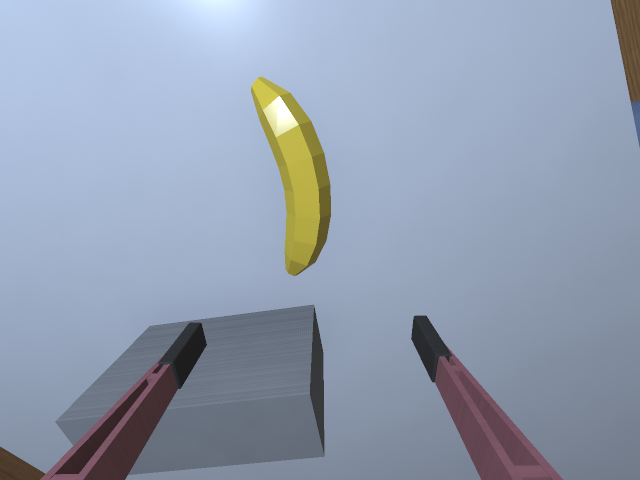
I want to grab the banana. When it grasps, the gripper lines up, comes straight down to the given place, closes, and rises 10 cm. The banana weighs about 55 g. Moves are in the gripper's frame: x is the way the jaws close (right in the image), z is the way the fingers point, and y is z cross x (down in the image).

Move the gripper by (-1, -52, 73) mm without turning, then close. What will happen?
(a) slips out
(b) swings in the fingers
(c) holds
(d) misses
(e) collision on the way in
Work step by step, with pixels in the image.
Open fingertips: (235, 201) and (379, 195)
Their height above the table: 3 mm
Way in: clear.
The fingers overlap it by 23 mm from their tips.
Width at the pads: 29 mm
Once gripped, the pads press on it head-on.
Weight: about 55 g
Center of mass: (299, 188), 10 mm horizontally from the middle of where it's gripped
The pads can hold that.
Answer: c

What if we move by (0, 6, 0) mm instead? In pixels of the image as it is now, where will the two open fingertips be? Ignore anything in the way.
(207, 343) and (410, 337)

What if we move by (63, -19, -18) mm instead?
(334, 321) and (600, 313)

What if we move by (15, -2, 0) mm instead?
(234, 330) and (443, 323)
